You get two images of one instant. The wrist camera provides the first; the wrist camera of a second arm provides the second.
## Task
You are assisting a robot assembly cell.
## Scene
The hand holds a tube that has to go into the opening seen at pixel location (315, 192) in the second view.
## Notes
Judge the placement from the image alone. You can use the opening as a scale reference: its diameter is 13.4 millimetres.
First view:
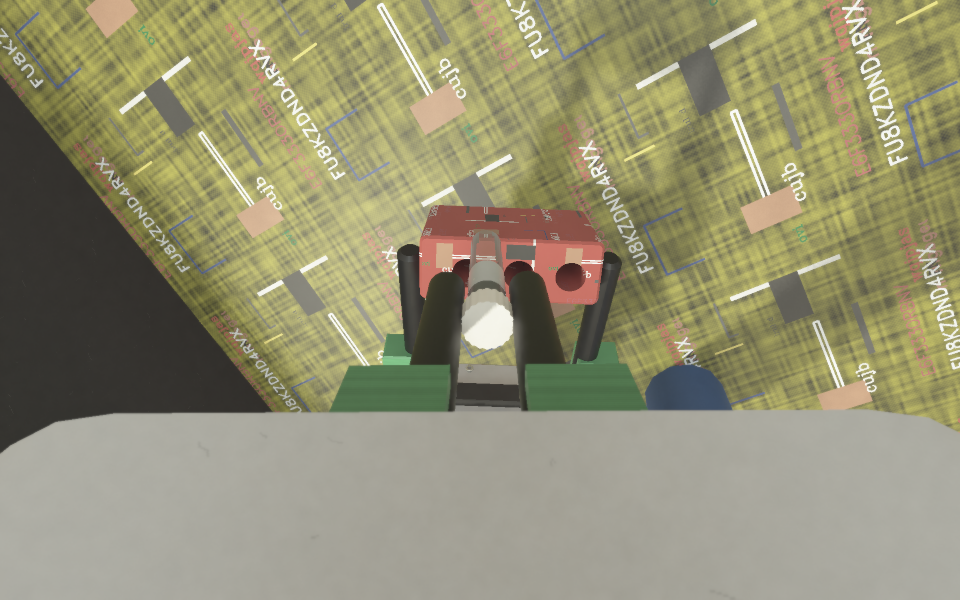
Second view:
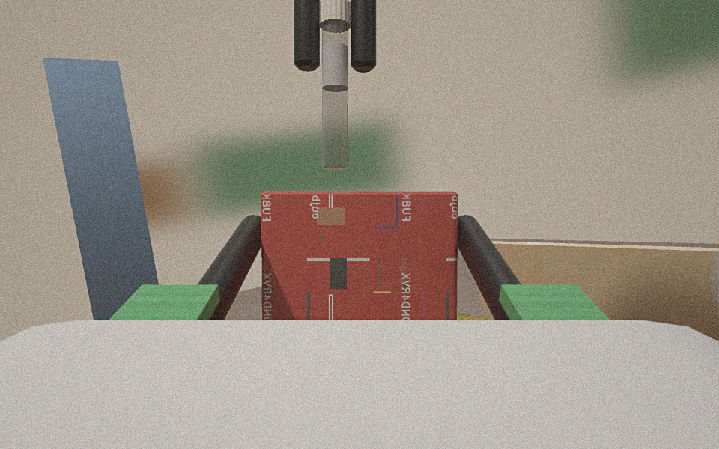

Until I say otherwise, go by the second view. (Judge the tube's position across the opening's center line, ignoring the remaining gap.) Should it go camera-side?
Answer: Yes.
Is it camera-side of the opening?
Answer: No.
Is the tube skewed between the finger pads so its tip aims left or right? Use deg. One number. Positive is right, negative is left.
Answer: 0
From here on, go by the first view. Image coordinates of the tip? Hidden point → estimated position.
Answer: [485, 243]
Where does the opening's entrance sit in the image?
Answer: [467, 273]
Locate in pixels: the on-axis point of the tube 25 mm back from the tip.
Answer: [486, 264]
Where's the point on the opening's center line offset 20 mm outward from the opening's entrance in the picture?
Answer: [465, 290]
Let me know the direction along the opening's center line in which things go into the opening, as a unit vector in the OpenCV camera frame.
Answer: [0.01, -0.40, 0.92]
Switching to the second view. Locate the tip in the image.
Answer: [334, 168]
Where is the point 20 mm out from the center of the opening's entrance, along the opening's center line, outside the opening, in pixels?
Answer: [315, 145]
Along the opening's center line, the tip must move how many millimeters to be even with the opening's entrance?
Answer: 12.0 mm
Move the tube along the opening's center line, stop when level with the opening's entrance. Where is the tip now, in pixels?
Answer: [335, 194]
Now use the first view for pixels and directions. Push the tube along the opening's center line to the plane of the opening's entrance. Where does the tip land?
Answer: [485, 235]
